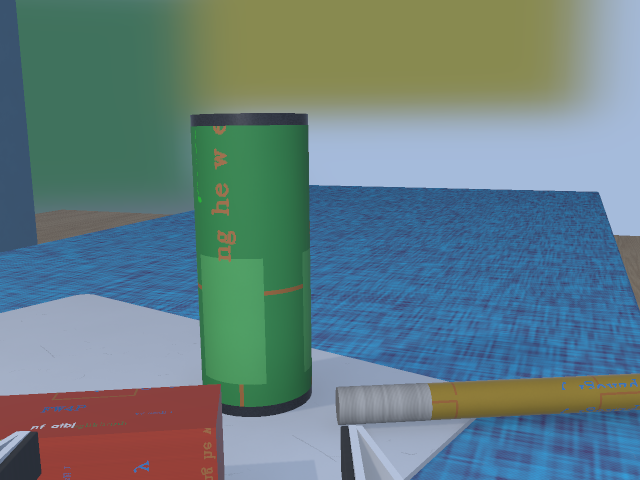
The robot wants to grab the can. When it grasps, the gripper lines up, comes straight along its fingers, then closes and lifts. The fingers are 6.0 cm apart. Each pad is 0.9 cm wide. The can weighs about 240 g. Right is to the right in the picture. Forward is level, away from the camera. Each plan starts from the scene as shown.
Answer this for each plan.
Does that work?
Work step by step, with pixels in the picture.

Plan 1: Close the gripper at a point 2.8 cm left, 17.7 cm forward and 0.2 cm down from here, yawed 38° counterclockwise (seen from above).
Open fingertips: [147, 278] and [259, 259]
Their height above the table: 6.2 cm
Way in: a finger hits the can at [306, 263].
Answer: No

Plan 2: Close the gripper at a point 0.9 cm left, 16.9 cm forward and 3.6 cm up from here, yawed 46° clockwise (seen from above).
Open fingertips: [203, 186] and [285, 194]
Their height above the table: 10.0 cm
Way in: clear.
The fingers overlap it by 1.9 cm from their tips.
Width at the pads: 5.0 cm
Once gripped, the pads press on it about 15° from head-on.
Weight: about 240 g
Center of mass: [254, 259]
The pads can hold that.
Answer: Yes

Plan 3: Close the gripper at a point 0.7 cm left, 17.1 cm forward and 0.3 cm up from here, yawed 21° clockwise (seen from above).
Open fingertips: [194, 256] and [310, 264]
Their height above the table: 6.7 cm
Way in: clear.
The fingers overlap it by 2.3 cm from their tips.
Width at the pads: 5.1 cm
Once gripped, the pads press on it about 10° from head-on.
Weight: about 240 g
Center of mass: [254, 259]
The pads can hold that.
Answer: Yes
